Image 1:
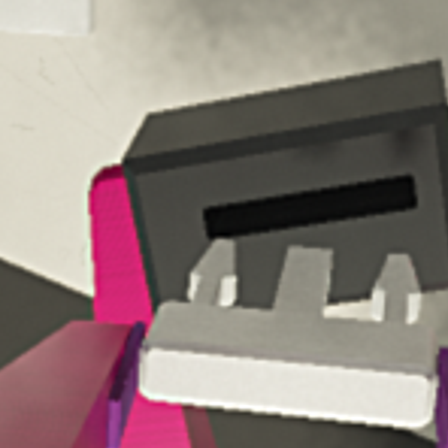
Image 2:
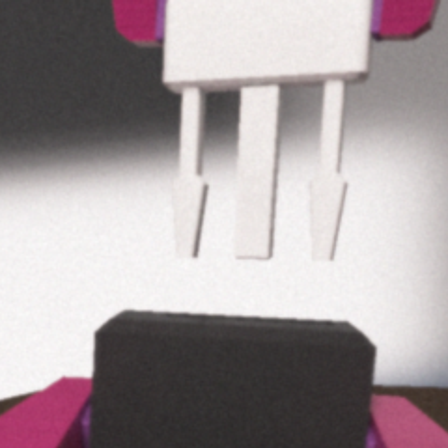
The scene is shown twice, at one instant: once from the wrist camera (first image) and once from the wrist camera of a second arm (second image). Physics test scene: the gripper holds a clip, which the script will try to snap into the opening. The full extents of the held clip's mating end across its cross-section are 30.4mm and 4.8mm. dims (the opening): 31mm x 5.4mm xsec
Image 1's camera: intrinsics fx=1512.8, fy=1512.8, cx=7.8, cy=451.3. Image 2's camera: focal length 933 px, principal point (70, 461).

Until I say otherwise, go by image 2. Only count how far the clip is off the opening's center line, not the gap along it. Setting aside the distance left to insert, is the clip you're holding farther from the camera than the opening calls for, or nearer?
Nearer

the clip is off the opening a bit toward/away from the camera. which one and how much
toward, 5 mm
